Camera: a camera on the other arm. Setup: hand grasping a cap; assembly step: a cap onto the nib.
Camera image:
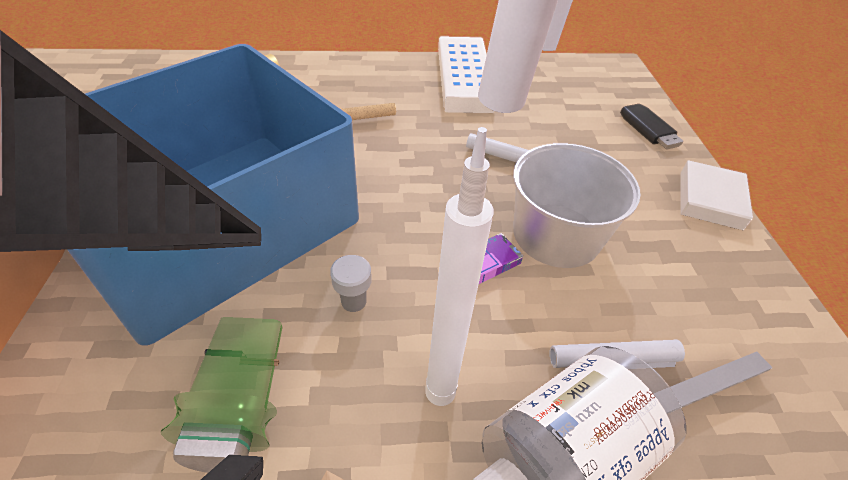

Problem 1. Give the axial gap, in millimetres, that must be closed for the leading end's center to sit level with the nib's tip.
11.3 mm
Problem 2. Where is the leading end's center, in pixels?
(501, 98)
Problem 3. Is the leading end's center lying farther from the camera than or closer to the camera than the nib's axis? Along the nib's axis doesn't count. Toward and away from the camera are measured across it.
closer
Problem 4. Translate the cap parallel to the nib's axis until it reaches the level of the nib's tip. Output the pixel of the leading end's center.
(492, 144)
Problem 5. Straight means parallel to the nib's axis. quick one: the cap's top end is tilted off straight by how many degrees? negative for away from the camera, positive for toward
+5°
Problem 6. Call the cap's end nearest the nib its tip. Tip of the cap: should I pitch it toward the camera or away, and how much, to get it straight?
Toward, 5°
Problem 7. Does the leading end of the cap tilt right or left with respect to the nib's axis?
left
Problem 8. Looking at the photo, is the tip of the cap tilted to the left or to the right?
To the left.
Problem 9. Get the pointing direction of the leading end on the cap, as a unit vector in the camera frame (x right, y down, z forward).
[-0.08, 0.61, 0.79]
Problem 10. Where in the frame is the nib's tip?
(482, 129)
